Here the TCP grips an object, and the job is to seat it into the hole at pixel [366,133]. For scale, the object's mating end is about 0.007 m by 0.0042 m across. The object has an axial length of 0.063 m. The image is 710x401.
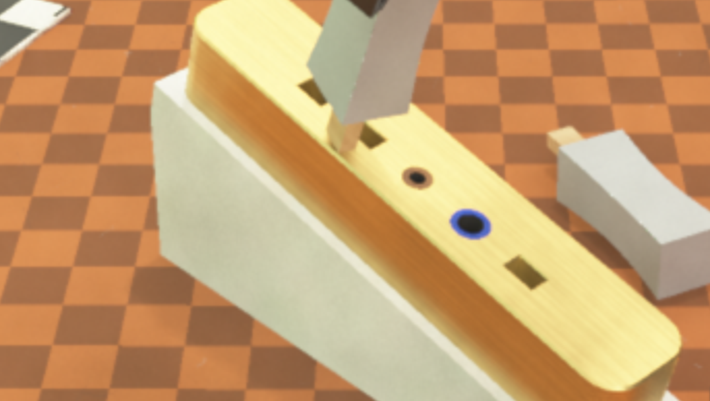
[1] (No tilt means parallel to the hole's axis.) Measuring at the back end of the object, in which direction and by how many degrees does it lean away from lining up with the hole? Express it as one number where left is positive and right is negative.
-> -4.5°

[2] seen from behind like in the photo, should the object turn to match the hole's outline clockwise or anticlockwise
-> anticlockwise

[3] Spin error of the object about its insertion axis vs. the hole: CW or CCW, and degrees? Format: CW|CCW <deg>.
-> CW 16.3

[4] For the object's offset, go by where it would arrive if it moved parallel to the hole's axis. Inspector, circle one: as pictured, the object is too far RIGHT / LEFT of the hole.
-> Left

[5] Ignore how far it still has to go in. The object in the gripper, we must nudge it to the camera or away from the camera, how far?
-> Away from the camera, 4.5 mm.
